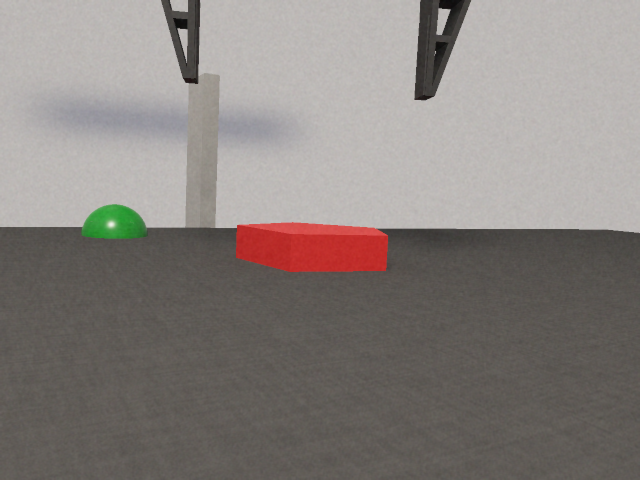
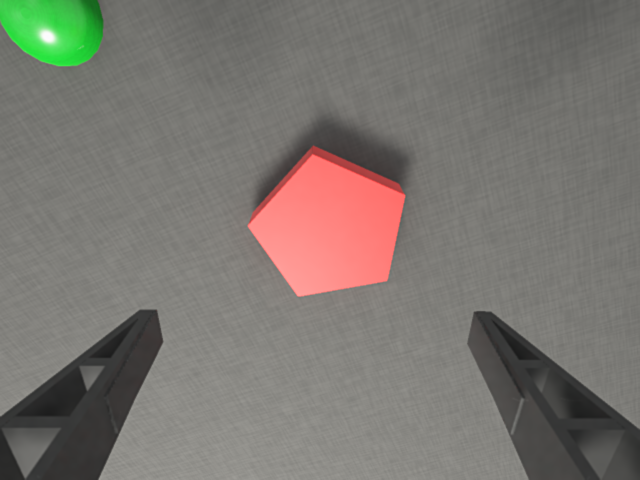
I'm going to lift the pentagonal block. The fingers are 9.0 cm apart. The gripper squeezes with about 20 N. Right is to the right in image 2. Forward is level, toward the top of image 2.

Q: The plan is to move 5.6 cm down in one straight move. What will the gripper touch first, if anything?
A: Nothing

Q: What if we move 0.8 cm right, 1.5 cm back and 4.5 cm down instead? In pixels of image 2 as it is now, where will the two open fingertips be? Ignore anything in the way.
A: (224, 286) and (447, 287)

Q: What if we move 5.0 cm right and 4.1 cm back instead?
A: (331, 424) and (599, 425)
